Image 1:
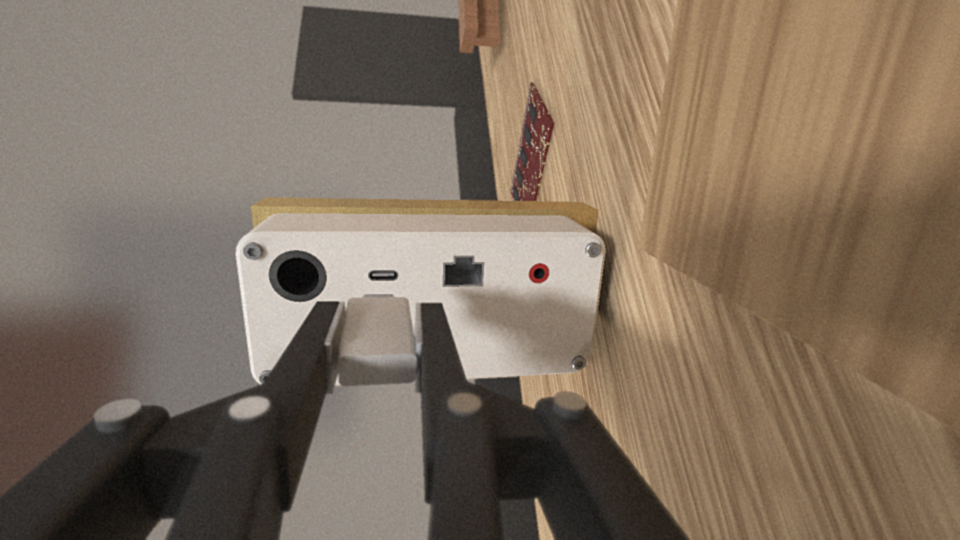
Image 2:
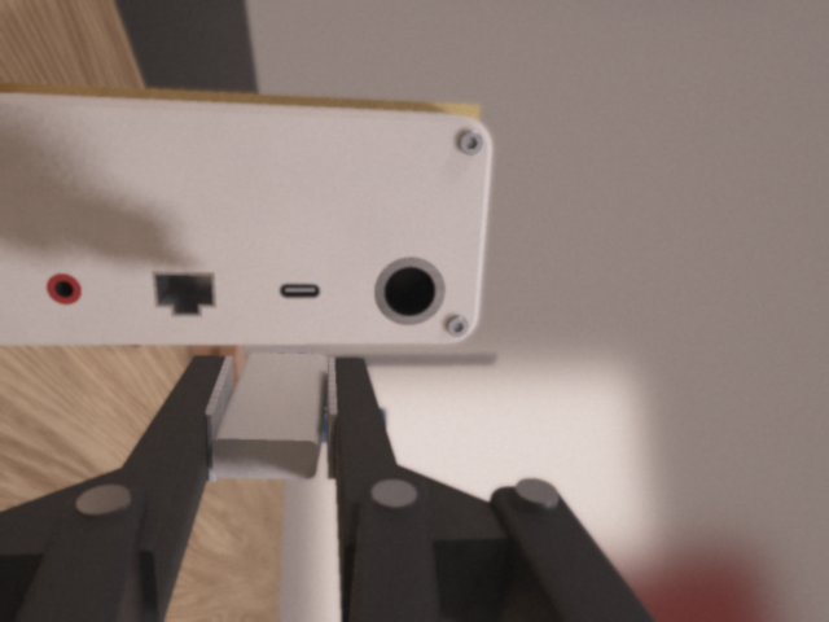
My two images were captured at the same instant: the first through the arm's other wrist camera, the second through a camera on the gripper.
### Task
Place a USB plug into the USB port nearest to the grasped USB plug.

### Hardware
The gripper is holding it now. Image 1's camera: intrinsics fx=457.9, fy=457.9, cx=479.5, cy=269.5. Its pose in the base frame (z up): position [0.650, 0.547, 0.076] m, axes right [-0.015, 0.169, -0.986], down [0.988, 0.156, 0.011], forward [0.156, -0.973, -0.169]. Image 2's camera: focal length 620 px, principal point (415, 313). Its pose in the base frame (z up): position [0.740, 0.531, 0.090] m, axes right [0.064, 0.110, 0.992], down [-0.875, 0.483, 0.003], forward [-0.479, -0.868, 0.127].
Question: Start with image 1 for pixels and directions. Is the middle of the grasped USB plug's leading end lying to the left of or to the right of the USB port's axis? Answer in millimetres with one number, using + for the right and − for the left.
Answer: -0.6
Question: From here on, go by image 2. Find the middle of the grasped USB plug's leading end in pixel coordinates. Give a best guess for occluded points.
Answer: (293, 353)
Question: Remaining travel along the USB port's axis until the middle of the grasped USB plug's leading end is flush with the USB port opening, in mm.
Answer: 27.9 mm
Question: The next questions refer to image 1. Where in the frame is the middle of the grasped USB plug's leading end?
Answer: (378, 298)
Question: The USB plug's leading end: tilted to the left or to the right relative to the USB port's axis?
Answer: left
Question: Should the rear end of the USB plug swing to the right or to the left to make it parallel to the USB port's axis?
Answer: left
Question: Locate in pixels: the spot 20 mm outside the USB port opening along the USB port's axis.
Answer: (380, 299)
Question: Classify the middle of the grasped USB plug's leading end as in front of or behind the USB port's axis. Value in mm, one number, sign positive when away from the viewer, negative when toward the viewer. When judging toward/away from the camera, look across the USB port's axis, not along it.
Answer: -3.6
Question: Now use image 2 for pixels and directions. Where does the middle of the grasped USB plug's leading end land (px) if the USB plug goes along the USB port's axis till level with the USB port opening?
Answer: (300, 305)
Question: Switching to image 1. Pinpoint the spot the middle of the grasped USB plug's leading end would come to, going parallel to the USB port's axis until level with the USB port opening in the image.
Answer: (382, 264)
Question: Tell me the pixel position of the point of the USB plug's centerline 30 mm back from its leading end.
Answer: (378, 354)
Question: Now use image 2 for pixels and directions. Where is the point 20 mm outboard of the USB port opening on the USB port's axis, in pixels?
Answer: (294, 320)
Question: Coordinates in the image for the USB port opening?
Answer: (299, 290)
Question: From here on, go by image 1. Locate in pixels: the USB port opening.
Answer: (383, 275)
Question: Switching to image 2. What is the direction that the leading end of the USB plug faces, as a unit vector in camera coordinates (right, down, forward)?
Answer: [-0.08, -0.34, 0.94]
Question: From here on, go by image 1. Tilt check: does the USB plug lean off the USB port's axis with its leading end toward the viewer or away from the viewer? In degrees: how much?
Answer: away, 0.9 deg
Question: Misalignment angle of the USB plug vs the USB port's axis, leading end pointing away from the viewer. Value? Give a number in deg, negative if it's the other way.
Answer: 0.9
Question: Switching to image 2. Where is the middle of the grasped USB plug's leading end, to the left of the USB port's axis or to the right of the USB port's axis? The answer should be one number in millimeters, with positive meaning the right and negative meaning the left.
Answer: 0.8
